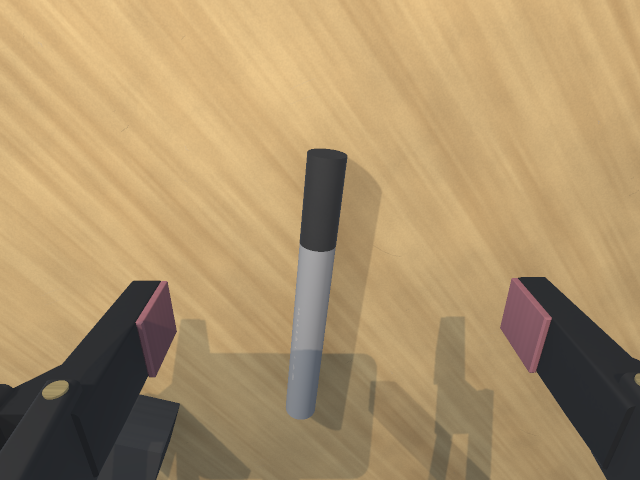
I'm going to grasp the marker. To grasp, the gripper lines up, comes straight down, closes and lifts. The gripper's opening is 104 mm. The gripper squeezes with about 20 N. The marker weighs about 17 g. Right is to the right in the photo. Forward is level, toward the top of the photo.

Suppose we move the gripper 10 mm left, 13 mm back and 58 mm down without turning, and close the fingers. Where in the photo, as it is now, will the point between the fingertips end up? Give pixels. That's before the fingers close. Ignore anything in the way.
(308, 254)

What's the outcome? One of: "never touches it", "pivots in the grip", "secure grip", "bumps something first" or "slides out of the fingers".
secure grip

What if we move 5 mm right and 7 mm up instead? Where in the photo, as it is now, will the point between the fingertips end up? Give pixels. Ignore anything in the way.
(359, 318)
